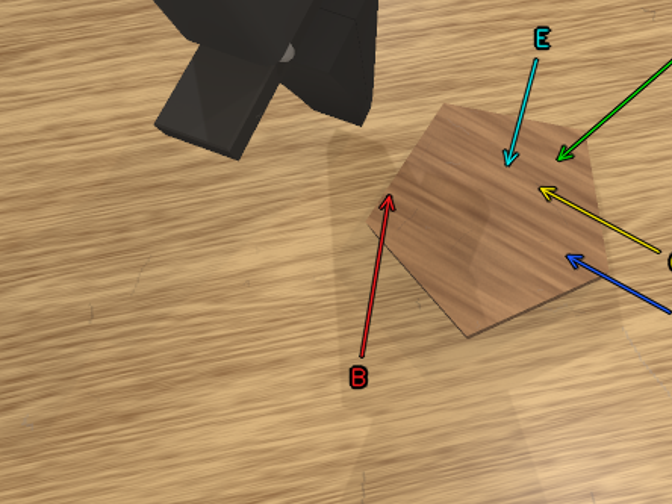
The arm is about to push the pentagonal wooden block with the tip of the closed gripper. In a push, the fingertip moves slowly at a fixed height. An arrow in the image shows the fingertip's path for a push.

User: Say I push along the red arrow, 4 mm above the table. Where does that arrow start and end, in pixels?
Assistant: From [361, 356] to [389, 196]

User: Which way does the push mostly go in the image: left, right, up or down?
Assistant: up

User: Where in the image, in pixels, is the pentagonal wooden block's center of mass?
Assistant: [493, 215]

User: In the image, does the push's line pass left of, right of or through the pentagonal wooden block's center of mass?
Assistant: Left of it

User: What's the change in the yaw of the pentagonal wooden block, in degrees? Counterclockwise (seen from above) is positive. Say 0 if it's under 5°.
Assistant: -28
